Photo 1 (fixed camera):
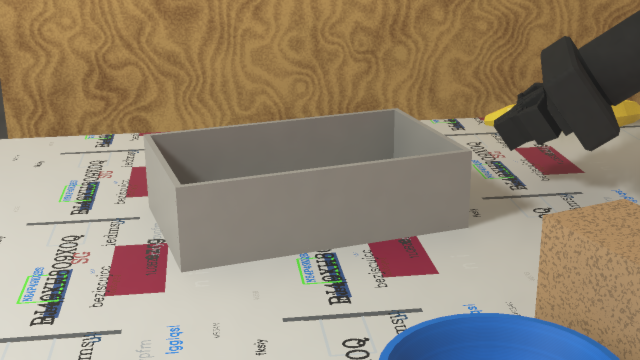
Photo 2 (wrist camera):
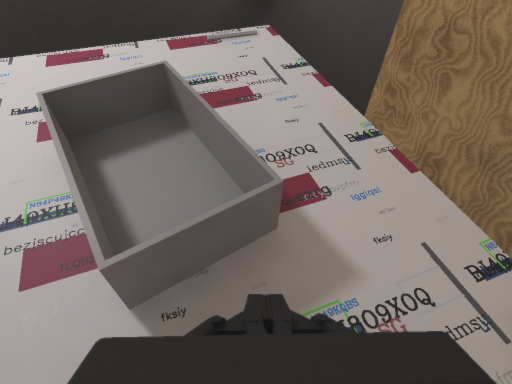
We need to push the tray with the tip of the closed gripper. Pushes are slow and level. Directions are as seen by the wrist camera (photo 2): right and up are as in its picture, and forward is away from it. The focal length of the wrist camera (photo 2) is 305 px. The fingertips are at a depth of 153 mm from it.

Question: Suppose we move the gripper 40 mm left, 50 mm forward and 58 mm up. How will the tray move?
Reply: It slides along with almost no turn.

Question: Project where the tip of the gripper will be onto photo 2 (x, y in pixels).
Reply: (202, 196)

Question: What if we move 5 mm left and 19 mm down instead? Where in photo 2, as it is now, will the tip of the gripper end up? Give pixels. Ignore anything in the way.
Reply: (254, 352)

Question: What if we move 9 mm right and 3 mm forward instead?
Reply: (282, 311)

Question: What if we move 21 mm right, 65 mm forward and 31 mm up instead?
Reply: (291, 234)
